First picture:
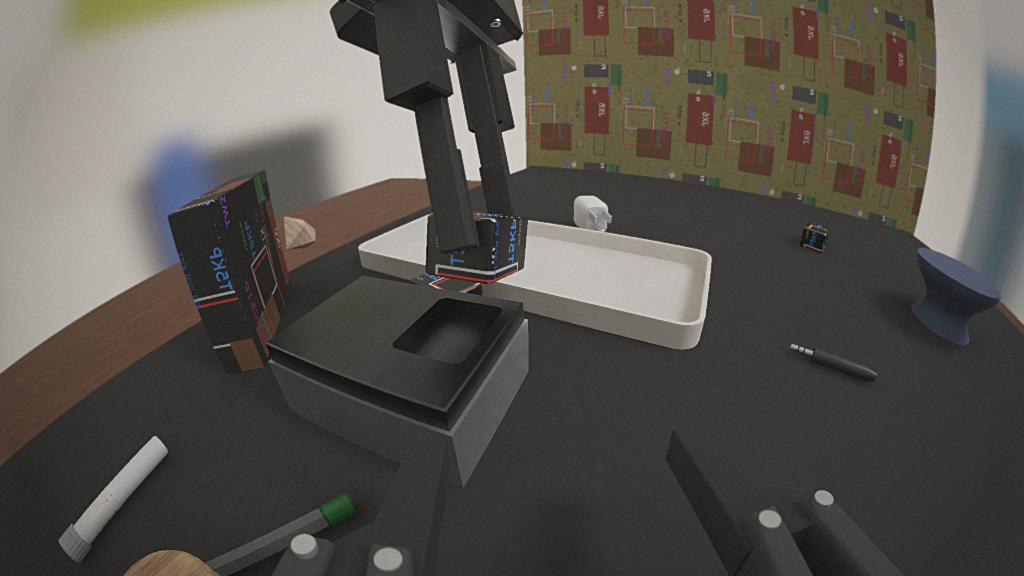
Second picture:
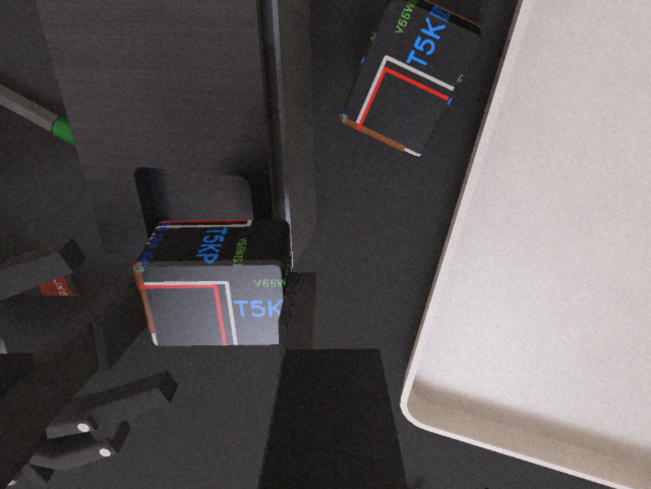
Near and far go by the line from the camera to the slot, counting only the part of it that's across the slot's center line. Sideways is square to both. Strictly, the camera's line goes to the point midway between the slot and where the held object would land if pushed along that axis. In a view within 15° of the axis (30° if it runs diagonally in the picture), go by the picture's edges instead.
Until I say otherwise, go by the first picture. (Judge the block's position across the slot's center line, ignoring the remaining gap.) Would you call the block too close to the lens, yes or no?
No

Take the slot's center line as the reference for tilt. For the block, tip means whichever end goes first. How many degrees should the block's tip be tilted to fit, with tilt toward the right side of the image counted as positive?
8°

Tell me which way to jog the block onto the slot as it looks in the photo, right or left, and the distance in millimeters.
Left, 12 millimeters

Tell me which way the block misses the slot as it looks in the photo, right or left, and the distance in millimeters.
Right, 12 millimeters

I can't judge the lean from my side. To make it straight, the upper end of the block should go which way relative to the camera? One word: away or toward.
toward

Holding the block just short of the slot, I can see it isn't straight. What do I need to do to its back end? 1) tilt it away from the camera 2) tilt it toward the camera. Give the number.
2

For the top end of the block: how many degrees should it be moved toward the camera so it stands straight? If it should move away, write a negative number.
+13°
